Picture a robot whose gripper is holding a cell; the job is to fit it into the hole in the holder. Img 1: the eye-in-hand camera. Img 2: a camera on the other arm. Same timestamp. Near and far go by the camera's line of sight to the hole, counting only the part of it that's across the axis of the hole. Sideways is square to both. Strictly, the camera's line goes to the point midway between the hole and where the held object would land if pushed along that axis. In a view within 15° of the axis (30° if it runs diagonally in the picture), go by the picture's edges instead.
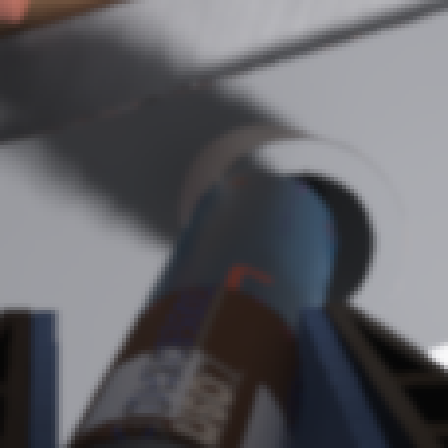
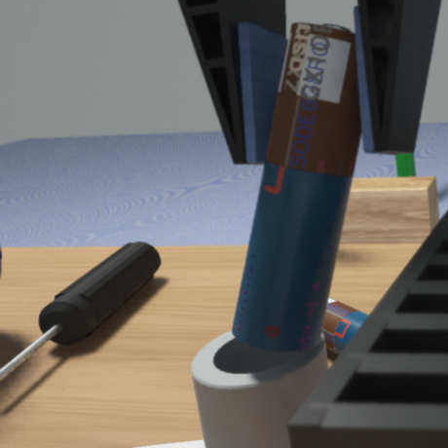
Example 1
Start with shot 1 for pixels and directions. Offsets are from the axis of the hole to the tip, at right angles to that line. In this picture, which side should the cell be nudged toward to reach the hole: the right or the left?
It should be nudged toward the right.
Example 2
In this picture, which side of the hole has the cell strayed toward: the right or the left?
It has strayed toward the left.
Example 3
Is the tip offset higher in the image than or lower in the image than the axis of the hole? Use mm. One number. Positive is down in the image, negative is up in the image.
-1.5
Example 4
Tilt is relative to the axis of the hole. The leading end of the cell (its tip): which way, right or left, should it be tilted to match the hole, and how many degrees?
Left, 13°
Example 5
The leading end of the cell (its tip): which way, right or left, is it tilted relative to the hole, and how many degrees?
Right, 13°
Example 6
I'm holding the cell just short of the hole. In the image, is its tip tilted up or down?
Up
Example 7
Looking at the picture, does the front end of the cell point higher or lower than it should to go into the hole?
higher
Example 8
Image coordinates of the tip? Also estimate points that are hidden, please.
(261, 239)
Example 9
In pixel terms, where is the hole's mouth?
(301, 246)
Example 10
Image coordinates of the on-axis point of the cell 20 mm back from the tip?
(237, 304)
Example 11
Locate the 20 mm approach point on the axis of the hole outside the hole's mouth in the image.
(323, 268)
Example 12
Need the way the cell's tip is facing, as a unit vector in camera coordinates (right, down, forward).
[0.28, -0.17, 0.94]
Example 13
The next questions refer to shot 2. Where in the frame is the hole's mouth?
(259, 349)
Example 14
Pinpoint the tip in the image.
(276, 335)
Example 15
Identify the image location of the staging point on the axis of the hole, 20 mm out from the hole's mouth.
(246, 263)
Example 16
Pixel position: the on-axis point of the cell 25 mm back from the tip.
(299, 220)
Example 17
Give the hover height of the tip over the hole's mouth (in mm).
4.3
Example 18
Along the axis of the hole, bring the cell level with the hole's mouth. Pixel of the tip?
(279, 354)
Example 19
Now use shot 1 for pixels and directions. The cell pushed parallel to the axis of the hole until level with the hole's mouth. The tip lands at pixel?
(258, 235)
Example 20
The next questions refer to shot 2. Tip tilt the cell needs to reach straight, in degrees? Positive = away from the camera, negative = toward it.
+5°
